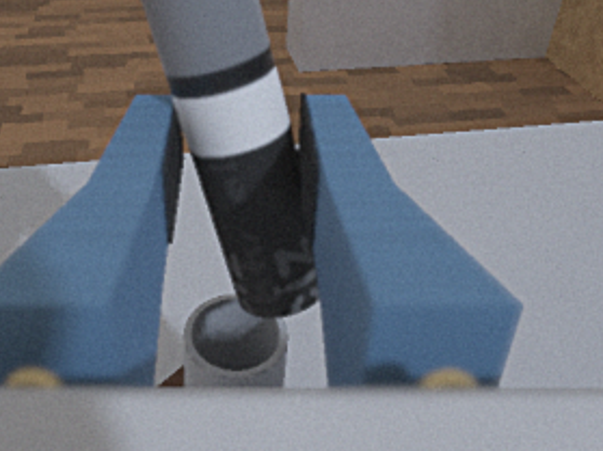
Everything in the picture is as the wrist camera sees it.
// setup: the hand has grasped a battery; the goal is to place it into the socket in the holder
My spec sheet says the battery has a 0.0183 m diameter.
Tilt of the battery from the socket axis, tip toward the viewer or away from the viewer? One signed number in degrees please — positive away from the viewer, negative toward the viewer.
-11
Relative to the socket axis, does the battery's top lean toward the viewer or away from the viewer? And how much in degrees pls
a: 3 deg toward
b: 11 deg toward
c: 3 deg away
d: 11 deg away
d
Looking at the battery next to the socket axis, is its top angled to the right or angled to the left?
Left
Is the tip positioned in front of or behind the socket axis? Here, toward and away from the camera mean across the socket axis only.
In front
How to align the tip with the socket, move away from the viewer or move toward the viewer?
Away
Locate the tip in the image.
(283, 288)
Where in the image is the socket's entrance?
(235, 332)
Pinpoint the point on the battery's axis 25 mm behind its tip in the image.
(250, 174)
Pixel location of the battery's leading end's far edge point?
(285, 260)
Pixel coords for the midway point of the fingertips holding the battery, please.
(240, 126)
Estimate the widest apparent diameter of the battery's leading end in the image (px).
95 px
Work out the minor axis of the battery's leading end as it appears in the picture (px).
56 px
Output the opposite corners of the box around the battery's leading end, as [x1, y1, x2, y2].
[238, 259, 330, 320]
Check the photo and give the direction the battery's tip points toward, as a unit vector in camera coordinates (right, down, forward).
[0.26, 0.90, 0.35]
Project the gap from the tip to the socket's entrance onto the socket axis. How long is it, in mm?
19 mm
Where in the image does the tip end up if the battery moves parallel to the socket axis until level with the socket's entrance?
(278, 351)
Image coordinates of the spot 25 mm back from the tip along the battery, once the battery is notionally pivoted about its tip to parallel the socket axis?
(291, 185)
